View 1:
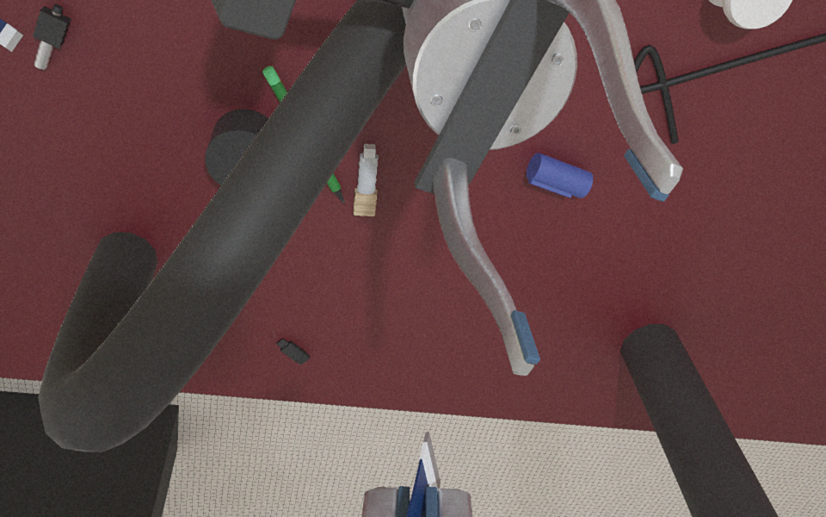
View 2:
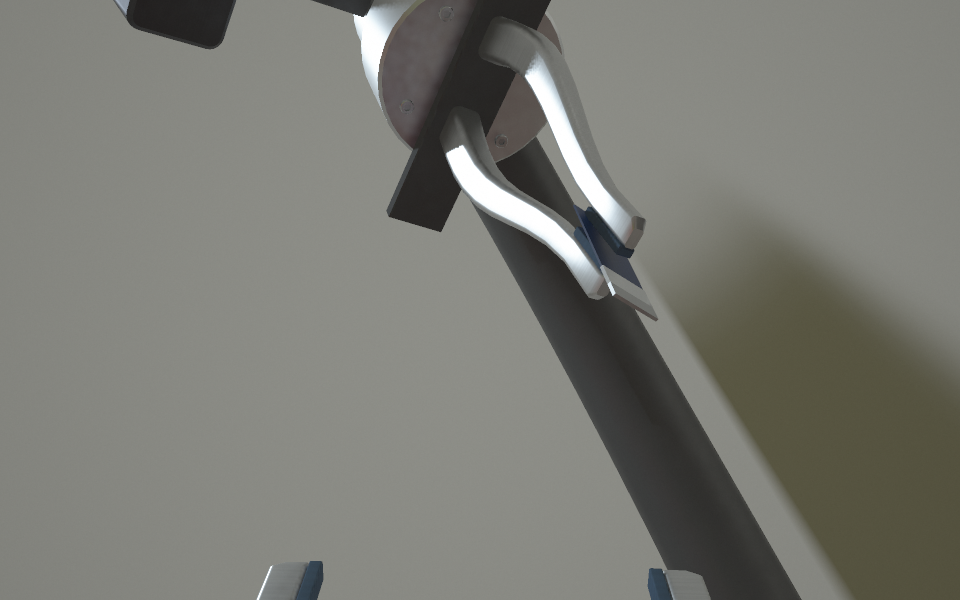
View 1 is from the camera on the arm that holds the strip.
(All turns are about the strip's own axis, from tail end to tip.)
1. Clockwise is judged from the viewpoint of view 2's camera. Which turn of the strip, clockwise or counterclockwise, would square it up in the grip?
Counterclockwise
